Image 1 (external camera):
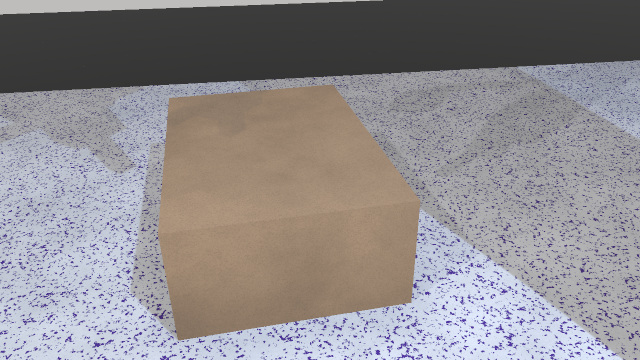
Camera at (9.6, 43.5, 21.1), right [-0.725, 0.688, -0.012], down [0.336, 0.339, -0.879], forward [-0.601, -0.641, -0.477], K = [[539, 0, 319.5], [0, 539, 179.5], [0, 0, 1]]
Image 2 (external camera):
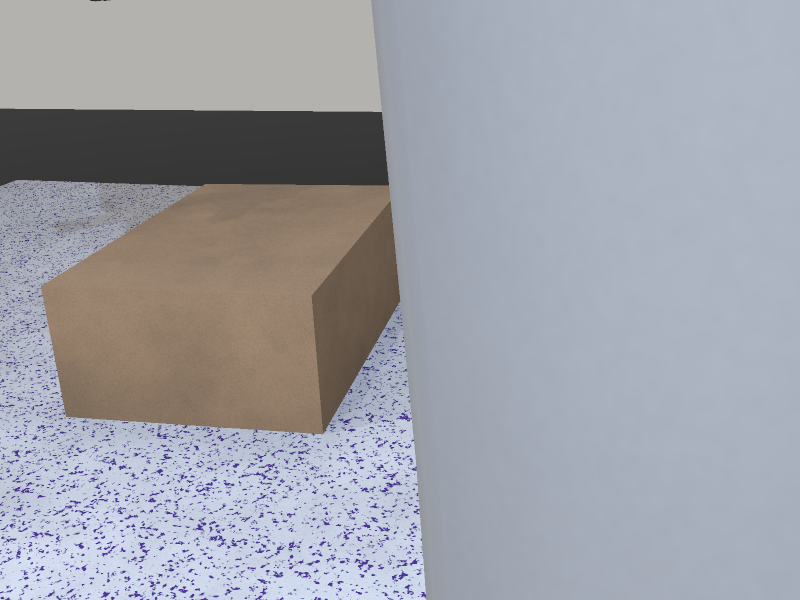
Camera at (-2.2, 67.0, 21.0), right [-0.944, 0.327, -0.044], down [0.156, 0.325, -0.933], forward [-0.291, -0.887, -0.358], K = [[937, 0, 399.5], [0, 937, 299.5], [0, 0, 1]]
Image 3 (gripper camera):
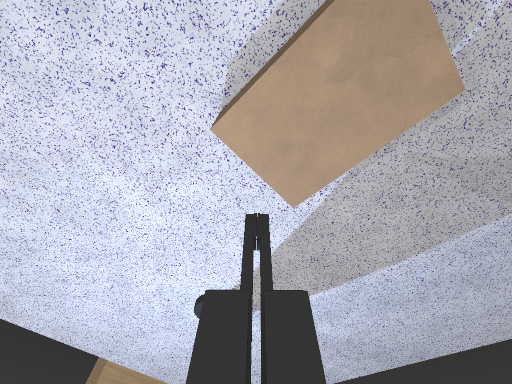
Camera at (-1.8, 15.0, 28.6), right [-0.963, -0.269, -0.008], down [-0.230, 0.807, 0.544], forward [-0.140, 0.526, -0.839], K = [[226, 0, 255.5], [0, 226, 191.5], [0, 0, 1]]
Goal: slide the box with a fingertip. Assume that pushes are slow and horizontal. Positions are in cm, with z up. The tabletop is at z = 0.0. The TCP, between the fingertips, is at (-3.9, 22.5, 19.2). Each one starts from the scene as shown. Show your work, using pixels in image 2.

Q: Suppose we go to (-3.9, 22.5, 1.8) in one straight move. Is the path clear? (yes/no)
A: Path of the gripper's tip: (104, 0) to (158, 363)
Height above the table: 19.2 cm to 1.8 cm
After 12.4 cm, a finger hits the box at (143, 267).
Answer: no

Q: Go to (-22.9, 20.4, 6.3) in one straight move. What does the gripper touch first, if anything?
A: Path of the gripper's tip: (104, 0) to (488, 217)
Height above the table: 19.2 cm to 6.3 cm
Nothing is in the way.
Answer: Nothing

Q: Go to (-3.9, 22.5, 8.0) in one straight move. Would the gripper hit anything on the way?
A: Path of the gripper's tip: (104, 0) to (141, 246)
Height above the table: 19.2 cm to 8.0 cm
Nothing is in the way.
Answer: No

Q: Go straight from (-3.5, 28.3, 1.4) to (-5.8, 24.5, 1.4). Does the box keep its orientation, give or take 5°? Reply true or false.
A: Center of mass: (254, 287)
Path: (162, 424) to (202, 380)
Looking along the push, its line passes 0.1 cm left of the center of mass.
That leaves almost no lever to turn it.
Answer: true

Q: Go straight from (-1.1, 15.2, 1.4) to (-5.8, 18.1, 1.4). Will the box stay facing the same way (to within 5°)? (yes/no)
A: Center of mass: (254, 287)
Path: (95, 329) to (186, 333)
Looking along the push, its line passes 2.1 cm right of the center of mass.
Pushing on the right turns it counterclockwise.
Answer: no

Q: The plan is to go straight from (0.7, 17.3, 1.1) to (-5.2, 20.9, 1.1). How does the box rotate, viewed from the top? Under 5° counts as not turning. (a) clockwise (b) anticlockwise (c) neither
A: Center of mass: (254, 287)
Path: (62, 354) to (182, 360)
Looking along the push, its line passes 4.8 cm right of the center of mass.
Pushing on the right turns it counterclockwise.
Answer: b
